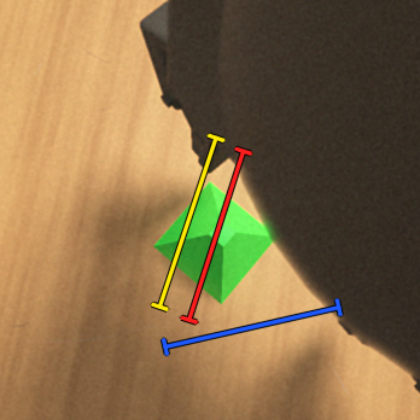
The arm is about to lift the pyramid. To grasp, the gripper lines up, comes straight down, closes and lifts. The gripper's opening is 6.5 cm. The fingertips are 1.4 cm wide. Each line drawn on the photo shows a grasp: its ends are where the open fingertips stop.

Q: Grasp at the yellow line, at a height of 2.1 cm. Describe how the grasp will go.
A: It slips out as the fingers close.
